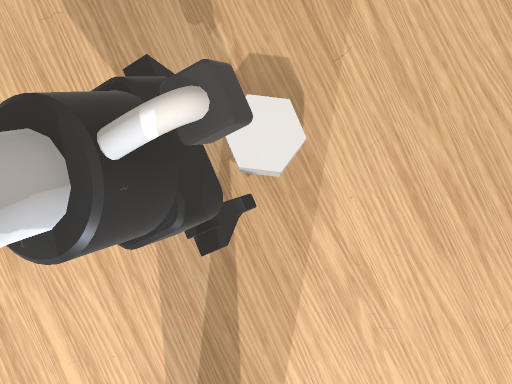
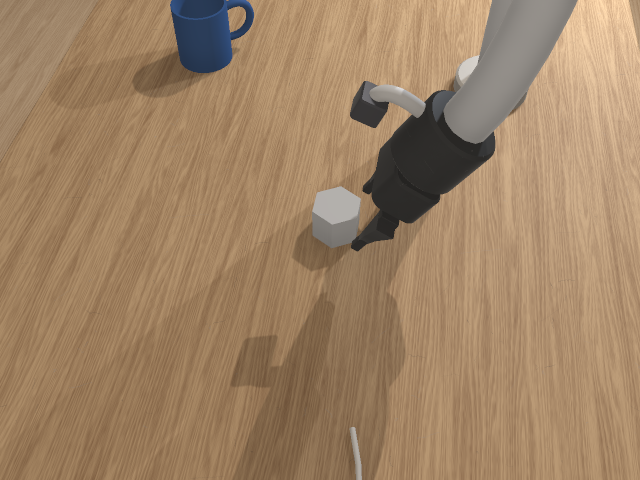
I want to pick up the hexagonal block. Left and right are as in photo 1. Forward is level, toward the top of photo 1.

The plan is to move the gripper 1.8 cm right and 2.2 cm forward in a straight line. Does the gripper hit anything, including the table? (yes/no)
yes
